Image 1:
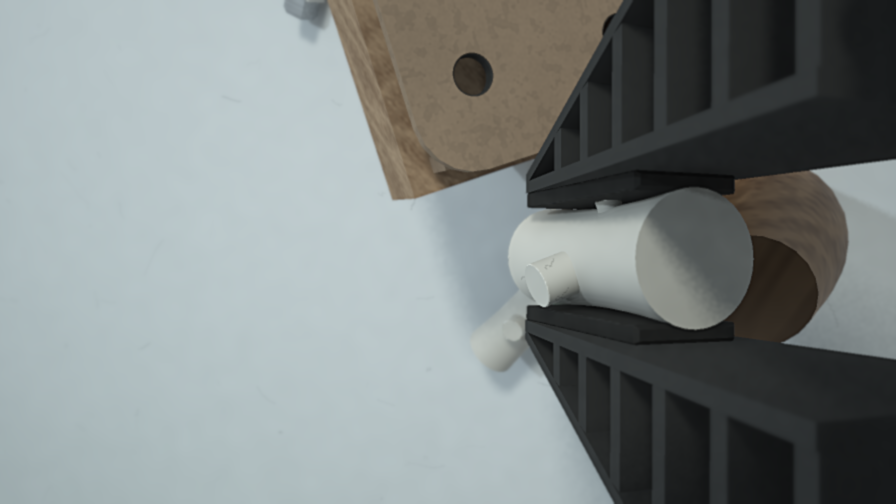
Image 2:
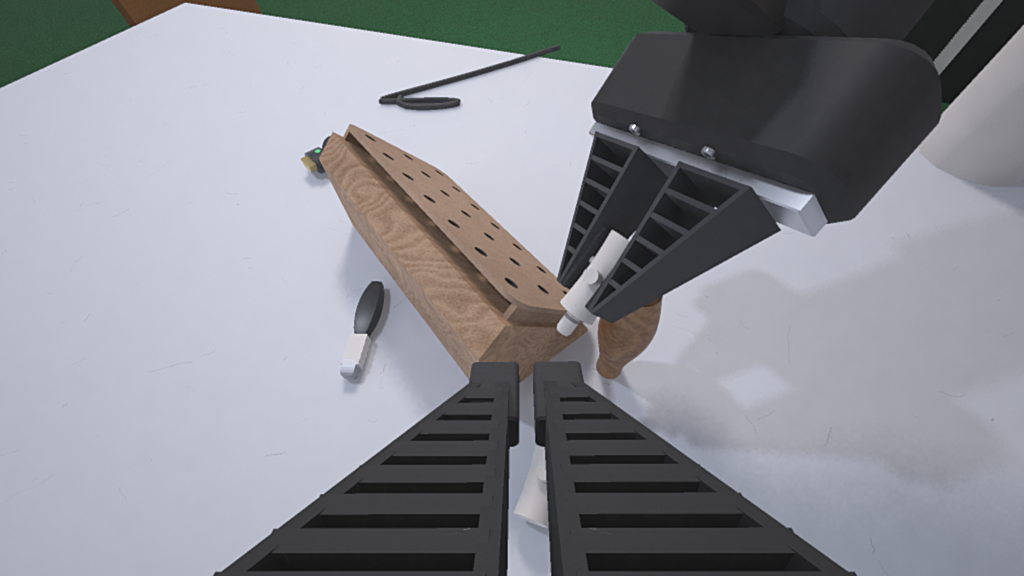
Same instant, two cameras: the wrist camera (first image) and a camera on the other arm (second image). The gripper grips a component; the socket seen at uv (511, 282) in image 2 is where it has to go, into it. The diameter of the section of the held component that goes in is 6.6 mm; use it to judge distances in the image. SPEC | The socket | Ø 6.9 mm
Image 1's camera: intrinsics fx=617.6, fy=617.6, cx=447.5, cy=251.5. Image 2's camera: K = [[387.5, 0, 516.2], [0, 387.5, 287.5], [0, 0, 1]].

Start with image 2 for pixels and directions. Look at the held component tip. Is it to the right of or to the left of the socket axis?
Right
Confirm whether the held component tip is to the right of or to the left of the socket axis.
Right
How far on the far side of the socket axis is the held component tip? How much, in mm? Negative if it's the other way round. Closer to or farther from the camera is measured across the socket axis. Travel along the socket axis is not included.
-14.4
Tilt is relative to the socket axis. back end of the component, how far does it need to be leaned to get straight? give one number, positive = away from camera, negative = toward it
-2°
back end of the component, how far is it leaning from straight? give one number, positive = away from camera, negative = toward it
+2°
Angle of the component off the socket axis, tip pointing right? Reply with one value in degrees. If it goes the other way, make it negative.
3
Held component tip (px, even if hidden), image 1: [526, 256]
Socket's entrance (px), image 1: [473, 74]
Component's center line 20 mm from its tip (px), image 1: [582, 257]
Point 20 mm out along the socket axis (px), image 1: [521, 45]
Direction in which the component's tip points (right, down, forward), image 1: [-0.30, 0.00, 0.95]
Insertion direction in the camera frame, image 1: [-0.31, -0.06, 0.95]
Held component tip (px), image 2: [561, 332]
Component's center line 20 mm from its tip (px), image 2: [590, 293]
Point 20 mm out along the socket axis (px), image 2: [537, 247]
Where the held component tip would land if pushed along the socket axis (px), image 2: [560, 333]
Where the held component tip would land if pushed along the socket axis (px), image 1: [524, 256]
